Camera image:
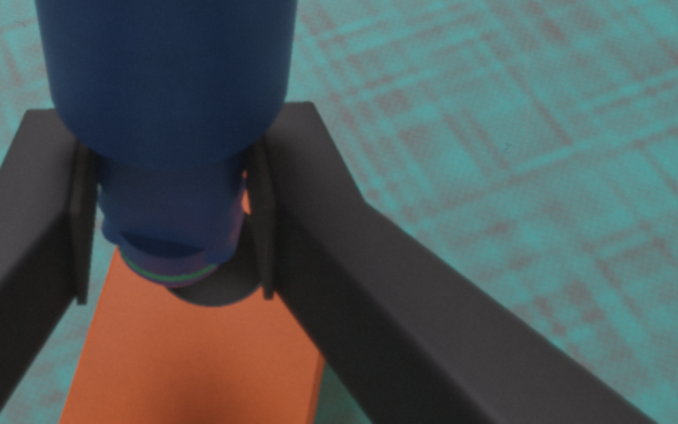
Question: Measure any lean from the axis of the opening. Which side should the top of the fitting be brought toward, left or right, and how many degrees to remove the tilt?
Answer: Left, 2.1°
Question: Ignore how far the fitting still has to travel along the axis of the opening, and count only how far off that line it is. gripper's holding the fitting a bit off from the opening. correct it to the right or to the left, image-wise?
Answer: to the right
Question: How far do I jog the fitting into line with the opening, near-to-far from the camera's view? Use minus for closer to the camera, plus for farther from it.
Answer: +7 mm
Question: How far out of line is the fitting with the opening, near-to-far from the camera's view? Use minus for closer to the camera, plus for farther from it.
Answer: -7 mm
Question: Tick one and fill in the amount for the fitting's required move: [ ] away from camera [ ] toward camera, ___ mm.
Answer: Away from camera, 7 mm
